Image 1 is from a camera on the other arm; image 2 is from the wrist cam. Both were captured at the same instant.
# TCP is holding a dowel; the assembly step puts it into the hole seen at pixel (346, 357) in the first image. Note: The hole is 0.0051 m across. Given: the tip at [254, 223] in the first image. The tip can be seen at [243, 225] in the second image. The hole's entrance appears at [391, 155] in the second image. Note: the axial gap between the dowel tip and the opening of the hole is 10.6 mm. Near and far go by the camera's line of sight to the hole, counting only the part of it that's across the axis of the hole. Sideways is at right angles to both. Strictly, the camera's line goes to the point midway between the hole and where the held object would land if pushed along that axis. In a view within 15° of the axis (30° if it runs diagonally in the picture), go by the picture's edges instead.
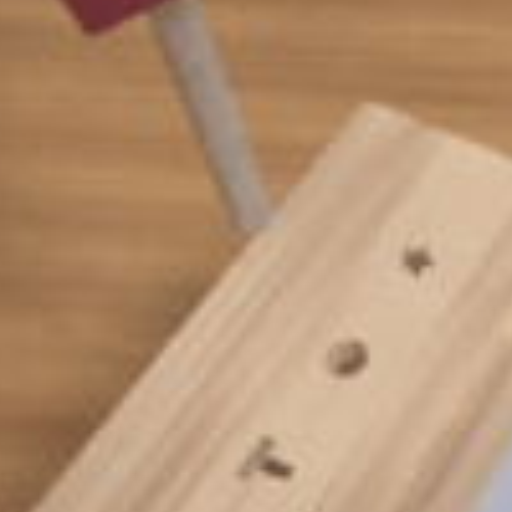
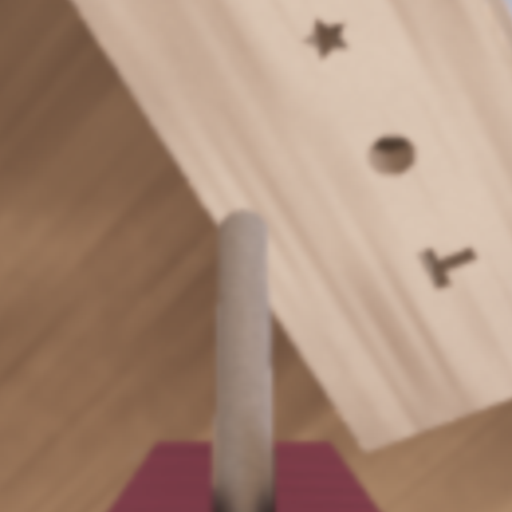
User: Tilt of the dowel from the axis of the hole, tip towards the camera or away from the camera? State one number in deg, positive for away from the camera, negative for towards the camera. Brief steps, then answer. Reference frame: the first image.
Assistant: Tip at [254, 223]
30 mm back along its center line: [179, 27]
If it were straight, that would be at [169, 32]
The difference has a component of 1.6 px away from the camera
At about 7.47 px/mm, that's 1.6 / 7.47 = 0.2 mm
Its tail end leans asin(0.2 / 30) = 0° that way
Answer: 0
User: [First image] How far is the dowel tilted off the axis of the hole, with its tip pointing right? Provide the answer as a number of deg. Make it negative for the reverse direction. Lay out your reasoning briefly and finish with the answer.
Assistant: Tip at [254, 223]
30 mm back along its center line: [179, 27]
If it were straight, that would be at [169, 32]
The difference has a component of 10.8 px right
At about 10.96 px/mm, that's 10.8 / 10.96 = 1.0 mm
Its tail end leans asin(1.0 / 30) = 2° that way, so its tip points left
Answer: -2
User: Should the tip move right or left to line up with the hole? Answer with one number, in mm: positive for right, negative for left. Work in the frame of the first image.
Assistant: 3.7
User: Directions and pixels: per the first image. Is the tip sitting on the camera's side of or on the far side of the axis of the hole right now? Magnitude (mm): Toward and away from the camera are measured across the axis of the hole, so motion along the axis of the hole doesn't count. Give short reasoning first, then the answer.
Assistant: The first image: tip at [254, 223], hole at [346, 357]
The second image: tip at [243, 225], hole at [391, 155]
Let g be the gap along the axis, d the offset away from the first image's camera, and s the offset to the right in the first image
s ≈ -3.7 mm
In the first image it looks 18.1 mm out along the axis: 0.54 g + 0.84 d + 0.02 s = 18.1
In the second image it looks 4.7 mm out along the axis: 0.56 g - 0.28 d - 0.78 s = 4.7
Solving: g = 10.6 mm, d = 14.8 mm
Answer: Far side, 14.8 mm
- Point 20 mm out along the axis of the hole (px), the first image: [307, 260]
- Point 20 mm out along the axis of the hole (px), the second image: [408, 276]
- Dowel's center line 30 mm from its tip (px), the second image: [243, 431]
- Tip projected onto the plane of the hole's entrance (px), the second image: [242, 164]
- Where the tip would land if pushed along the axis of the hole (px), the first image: [277, 275]
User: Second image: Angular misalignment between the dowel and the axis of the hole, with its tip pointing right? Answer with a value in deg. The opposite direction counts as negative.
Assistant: 0
